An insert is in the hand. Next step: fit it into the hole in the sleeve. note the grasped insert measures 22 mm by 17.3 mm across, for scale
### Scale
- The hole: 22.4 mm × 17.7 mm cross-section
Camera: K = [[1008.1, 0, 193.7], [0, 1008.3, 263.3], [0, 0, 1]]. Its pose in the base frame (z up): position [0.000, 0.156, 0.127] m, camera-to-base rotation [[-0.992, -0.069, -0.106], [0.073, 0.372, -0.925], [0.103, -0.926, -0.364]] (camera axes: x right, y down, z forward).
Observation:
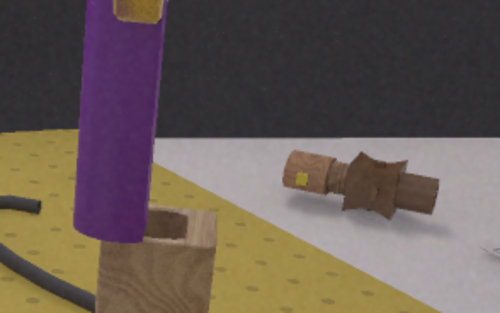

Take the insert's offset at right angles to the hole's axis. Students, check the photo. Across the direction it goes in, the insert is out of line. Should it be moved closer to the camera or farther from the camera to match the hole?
Farther
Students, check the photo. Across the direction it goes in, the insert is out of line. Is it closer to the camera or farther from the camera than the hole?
Closer
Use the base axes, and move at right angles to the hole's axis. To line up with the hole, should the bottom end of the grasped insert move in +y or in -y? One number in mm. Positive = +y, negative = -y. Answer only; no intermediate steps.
-10.1
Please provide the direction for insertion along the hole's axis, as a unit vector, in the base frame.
[0.00, 0.00, -1.00]
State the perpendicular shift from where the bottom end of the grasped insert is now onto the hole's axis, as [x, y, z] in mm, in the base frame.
[-10.8, -10.1, 0.0]
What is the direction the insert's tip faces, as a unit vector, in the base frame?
[0.00, 0.01, -1.00]
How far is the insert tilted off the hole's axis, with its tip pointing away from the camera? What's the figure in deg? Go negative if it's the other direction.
-1
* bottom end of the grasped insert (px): (118, 227)
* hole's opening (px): (161, 222)
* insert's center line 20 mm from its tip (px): (125, 145)
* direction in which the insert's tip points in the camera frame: [-0.10, 0.93, 0.35]
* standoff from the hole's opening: 1.6 mm
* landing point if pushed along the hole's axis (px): (118, 233)
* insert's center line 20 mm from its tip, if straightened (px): (125, 146)
